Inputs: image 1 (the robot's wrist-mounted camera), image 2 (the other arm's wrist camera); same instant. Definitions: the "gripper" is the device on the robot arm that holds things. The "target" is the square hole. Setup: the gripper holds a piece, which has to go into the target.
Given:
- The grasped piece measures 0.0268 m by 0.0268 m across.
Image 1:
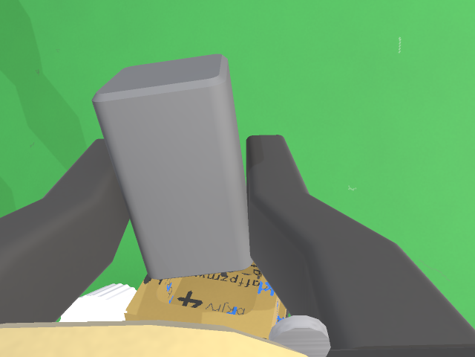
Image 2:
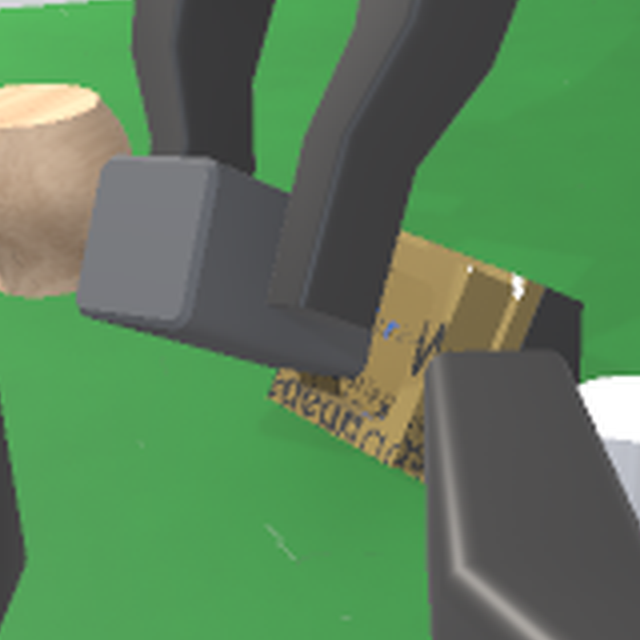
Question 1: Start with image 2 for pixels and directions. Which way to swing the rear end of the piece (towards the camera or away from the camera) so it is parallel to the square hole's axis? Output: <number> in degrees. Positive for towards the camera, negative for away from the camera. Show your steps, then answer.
Tip at (325, 302)
30 mm back along its center line: (213, 263)
If it were straight, that would be at (200, 258)
The difference has a component of 13.2 px towards the camera
At about 3.69 px/mm, that's 13.2 / 3.69 = 3.6 mm
Its rear end leans asin(3.6 / 30) = 7° that way, so its tip points away from the camera
=> -7
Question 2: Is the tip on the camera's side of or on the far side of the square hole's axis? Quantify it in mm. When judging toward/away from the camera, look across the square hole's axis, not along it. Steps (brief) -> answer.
Image 2: tip at (325, 302), square hole at (363, 336)
Image 1: tip at (203, 244), square hole at (214, 272)
Let g be the gap along the axis, d the offset away from image 2's camera, and s the offset downward in image 2
s ≈ -3.6 mm
In image 2 it looks 8.6 mm out along the axis: 0.72 g + 0.7 d + 0.01 s = 8.6
In image 1 it looks -2.4 mm across the axis (right is positive): 0.97 d + 0.25 s = -2.4
Solving: g = 13.5 mm, d = -1.5 mm
=> 1.5 mm to the camera's side
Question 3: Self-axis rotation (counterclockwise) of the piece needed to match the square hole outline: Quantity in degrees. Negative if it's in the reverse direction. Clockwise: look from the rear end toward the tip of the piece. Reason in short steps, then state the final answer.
Across its tip, its midline runs from (312, 367) to (338, 237)
Matched to the square hole, that would run from (301, 364) to (350, 239)
So it's rolled about 13° counterclockwise
=> -13
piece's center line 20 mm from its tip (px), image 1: (189, 180)
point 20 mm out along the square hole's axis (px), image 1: (210, 217)
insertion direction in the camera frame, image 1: [0.02, 0.87, 0.49]
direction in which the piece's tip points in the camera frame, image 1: [0.14, 0.87, 0.47]
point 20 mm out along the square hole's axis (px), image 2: (288, 310)
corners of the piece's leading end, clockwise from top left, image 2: (288, 233), (390, 241), (364, 375), (263, 360)
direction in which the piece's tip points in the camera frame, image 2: [0.58, 0.10, 0.81]
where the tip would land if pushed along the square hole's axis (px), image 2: (374, 320)
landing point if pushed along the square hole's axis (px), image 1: (206, 280)
